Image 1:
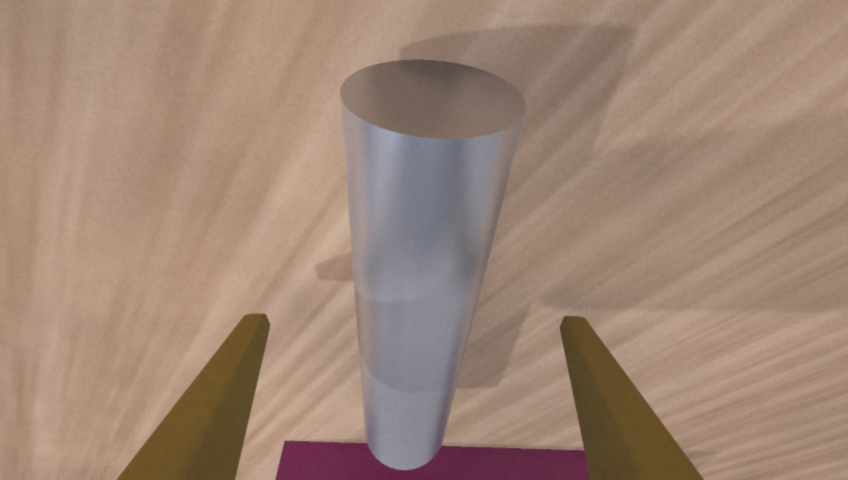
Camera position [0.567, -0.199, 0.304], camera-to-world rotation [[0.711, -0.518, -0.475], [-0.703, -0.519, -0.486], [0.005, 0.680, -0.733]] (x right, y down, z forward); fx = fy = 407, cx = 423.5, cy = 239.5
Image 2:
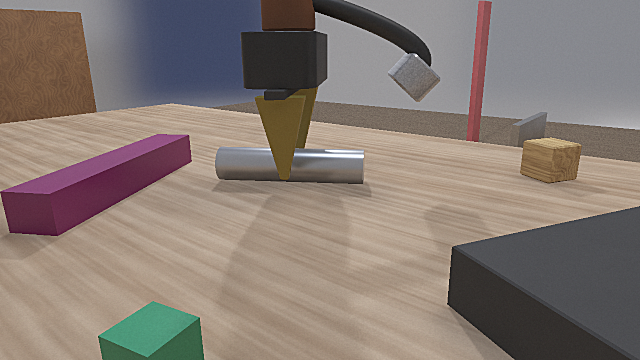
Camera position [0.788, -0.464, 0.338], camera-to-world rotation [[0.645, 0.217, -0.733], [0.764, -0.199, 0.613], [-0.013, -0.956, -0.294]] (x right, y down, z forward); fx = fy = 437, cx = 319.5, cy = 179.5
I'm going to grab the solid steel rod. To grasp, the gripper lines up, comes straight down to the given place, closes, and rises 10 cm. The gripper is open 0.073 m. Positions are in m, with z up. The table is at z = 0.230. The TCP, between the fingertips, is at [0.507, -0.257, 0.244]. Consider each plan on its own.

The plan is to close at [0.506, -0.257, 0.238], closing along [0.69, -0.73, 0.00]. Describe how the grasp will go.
It's held firmly, and lifts cleanly.

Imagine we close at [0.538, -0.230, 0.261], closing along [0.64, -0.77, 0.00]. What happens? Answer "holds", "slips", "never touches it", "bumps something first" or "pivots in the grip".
never touches it

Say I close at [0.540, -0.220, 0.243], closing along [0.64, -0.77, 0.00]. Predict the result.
It swings in the fingers, since they grip too far from its center of mass.

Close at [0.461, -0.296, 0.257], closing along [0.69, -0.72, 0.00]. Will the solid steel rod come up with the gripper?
No

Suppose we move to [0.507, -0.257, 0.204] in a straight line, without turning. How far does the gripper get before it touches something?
About 0.015 m

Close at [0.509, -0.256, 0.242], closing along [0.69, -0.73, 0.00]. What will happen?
It's held firmly, and lifts cleanly.

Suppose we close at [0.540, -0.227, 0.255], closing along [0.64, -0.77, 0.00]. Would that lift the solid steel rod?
No

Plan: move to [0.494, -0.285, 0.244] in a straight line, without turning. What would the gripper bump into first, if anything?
Nothing
